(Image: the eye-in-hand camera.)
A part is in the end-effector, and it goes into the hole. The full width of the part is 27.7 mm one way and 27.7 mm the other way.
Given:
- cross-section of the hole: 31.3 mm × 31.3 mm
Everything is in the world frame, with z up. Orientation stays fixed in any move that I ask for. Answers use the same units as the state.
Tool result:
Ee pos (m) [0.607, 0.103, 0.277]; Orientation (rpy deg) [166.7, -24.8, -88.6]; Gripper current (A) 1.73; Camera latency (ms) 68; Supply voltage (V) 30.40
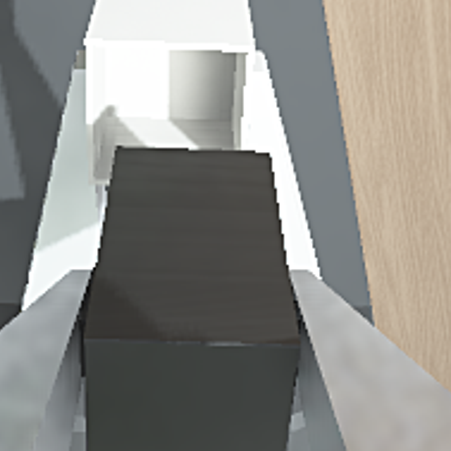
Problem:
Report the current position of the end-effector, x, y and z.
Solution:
[0.607, 0.103, 0.277]
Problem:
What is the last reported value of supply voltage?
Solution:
30.40 V
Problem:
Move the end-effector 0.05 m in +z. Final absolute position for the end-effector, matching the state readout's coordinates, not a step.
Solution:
[0.607, 0.103, 0.327]
